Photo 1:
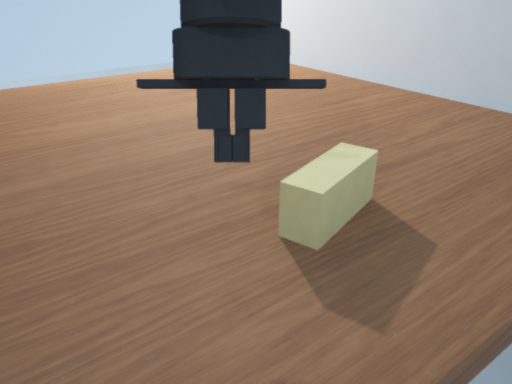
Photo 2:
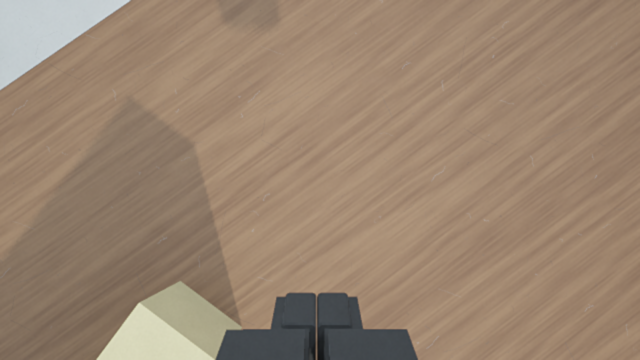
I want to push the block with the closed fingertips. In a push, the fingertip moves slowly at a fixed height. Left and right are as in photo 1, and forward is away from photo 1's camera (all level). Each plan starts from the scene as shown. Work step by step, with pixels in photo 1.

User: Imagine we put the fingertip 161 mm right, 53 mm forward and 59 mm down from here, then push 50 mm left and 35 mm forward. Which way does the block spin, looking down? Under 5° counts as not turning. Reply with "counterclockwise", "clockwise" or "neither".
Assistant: Center of mass: (330, 190)
Path: (414, 198) to (351, 182)
Looking along the push, its line passes 40 mm right of the center of mass.
Pushing on the right turns it counterclockwise.
Answer: counterclockwise

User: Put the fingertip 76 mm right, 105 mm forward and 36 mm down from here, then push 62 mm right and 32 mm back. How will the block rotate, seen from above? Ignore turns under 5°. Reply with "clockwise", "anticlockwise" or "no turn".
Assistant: Center of mass: (330, 190)
Path: (315, 154) to (386, 167)
Looking along the push, its line passes 39 mm left of the center of mass.
Pushing on the left turns it clockwise.
Answer: clockwise
